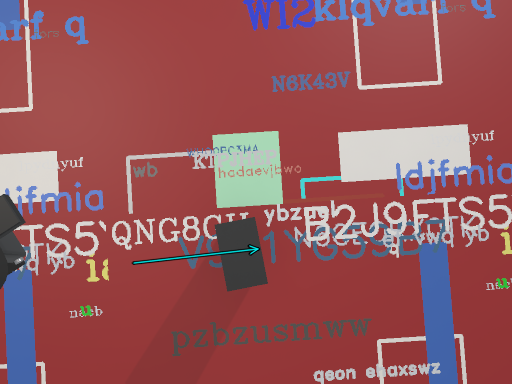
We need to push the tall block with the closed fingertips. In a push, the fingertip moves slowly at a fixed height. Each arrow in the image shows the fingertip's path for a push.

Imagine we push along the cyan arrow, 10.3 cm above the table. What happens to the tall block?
It starts to tip over.

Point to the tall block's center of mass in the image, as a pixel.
(243, 248)
